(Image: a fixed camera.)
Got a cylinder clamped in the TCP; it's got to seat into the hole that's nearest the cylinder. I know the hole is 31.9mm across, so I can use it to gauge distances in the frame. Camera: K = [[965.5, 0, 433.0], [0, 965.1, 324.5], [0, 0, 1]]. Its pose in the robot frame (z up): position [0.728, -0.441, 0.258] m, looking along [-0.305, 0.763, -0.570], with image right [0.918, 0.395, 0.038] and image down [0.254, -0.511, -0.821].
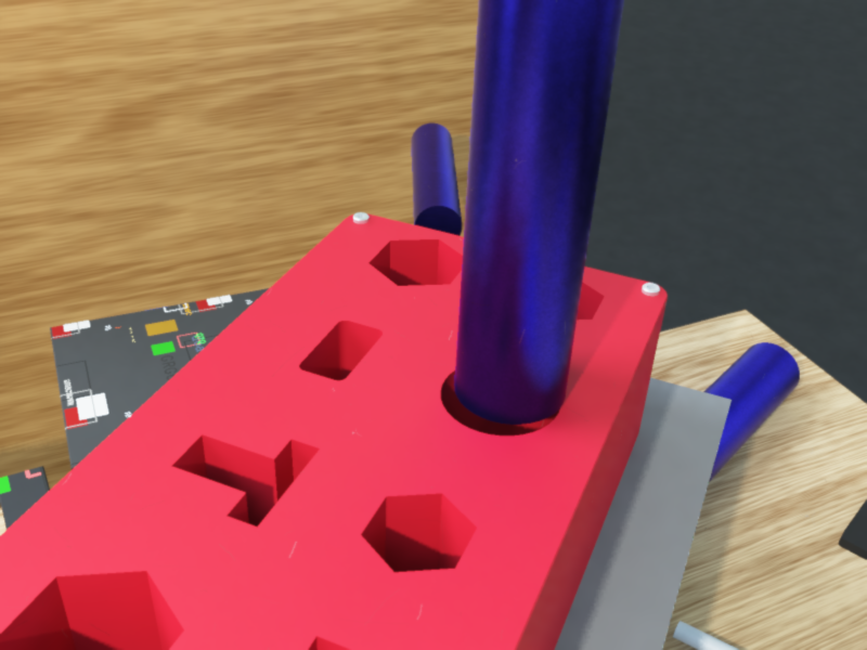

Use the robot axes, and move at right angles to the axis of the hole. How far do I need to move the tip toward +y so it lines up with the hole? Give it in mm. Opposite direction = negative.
-3.2

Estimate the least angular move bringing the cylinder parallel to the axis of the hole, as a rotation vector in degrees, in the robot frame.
[0, 0, 0]

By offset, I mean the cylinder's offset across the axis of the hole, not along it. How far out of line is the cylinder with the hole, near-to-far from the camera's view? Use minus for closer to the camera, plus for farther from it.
+2.7 mm

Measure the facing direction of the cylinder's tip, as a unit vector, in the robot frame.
[0.00, 0.00, -1.00]

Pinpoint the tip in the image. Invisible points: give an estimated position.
(509, 388)

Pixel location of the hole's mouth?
(500, 395)

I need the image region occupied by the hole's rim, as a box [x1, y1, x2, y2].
[440, 359, 561, 436]

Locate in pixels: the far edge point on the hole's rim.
(504, 360)

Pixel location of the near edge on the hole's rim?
(496, 435)

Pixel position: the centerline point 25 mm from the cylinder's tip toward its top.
(518, 309)

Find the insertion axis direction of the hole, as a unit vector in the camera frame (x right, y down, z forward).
[-0.04, 0.82, 0.57]

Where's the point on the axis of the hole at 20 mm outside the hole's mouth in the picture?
(506, 334)

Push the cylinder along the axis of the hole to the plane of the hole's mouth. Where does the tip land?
(509, 390)

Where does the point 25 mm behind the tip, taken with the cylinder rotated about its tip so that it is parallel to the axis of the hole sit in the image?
(518, 309)
